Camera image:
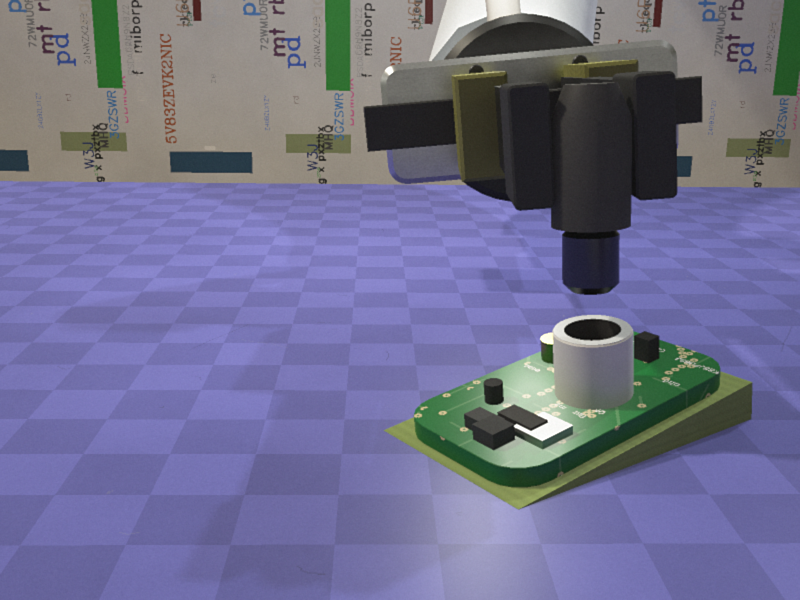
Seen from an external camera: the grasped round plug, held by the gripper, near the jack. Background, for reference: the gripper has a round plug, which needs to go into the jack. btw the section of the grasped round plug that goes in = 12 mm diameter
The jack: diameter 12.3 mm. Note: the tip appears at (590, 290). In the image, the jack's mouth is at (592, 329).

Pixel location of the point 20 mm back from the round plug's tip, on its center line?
(590, 197)

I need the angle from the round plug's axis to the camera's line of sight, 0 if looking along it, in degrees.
76.8°

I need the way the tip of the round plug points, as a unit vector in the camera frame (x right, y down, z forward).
[0.05, 0.97, 0.23]

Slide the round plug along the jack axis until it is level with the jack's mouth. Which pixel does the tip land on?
(591, 328)

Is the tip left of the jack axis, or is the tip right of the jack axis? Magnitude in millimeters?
0 mm

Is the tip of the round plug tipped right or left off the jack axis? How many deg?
Left, 1.2°

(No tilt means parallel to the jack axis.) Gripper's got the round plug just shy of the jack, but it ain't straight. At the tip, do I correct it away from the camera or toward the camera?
Away
